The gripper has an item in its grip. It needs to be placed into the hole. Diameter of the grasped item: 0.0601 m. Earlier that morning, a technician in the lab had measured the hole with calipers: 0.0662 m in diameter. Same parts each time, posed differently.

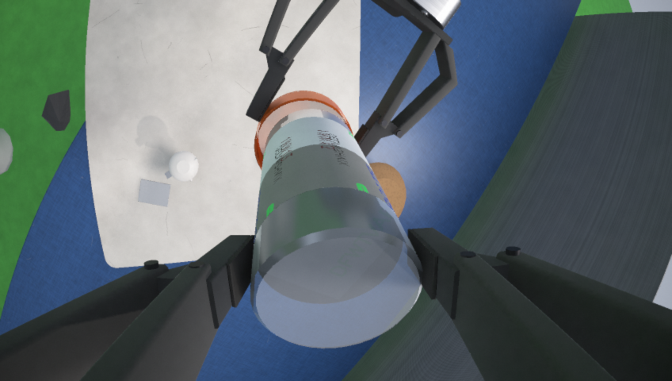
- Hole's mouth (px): [304, 147]
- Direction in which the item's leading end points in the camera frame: [-0.14, -0.49, 0.86]

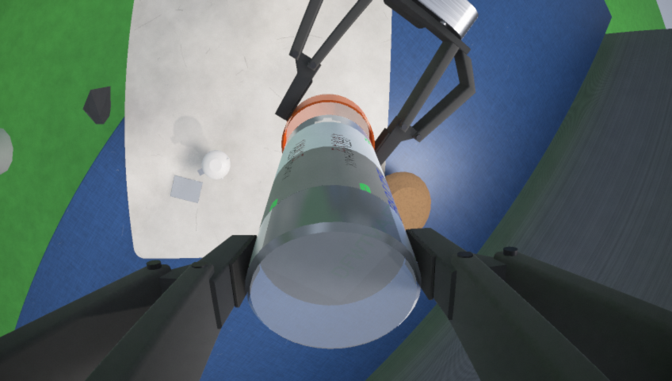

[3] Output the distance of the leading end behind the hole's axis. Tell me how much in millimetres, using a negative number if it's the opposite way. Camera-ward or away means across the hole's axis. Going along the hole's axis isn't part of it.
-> 0.0
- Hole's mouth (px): [328, 146]
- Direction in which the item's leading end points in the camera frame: [-0.03, -0.46, 0.89]

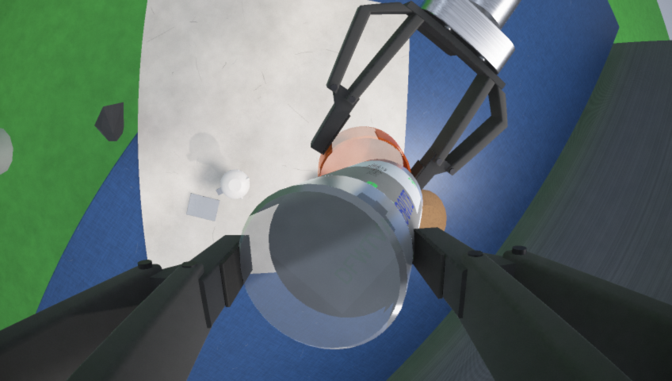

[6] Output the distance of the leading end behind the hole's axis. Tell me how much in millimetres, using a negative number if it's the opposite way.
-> 8.9
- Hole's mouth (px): [365, 181]
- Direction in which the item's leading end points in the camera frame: [0.29, -0.15, 0.94]

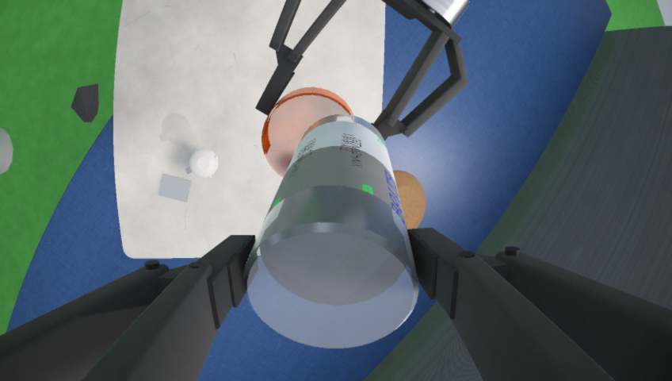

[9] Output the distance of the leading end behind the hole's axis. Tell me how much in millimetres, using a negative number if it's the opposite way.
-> 6.8
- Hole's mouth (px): [310, 141]
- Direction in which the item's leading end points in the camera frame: [0.05, -0.46, 0.89]

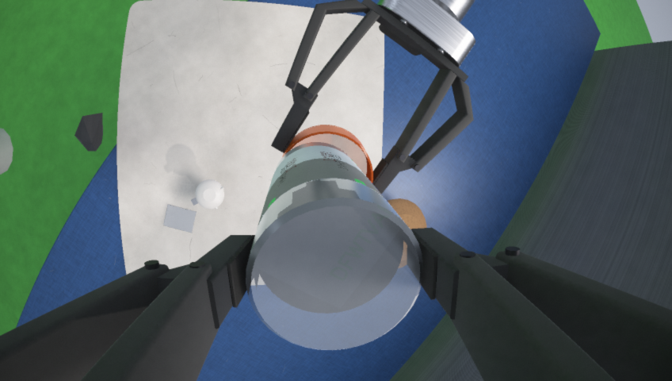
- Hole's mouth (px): [325, 178]
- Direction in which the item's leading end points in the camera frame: [-0.11, -0.27, 0.96]

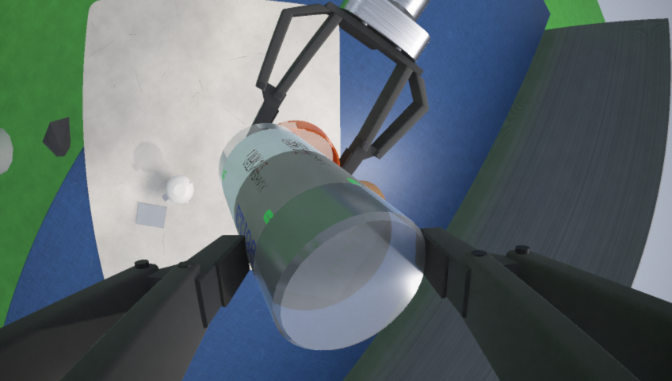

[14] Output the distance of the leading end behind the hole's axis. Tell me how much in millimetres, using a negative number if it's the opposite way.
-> -21.8
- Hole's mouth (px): [297, 170]
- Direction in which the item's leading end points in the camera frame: [-0.43, -0.39, 0.81]

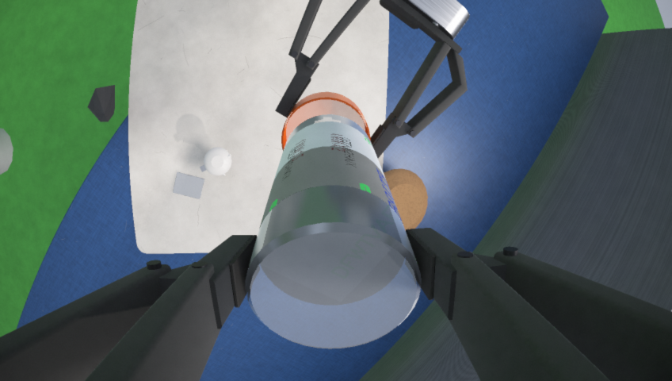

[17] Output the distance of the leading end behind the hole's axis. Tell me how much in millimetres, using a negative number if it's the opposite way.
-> -0.8
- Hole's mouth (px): [325, 141]
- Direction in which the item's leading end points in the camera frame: [-0.03, -0.46, 0.89]
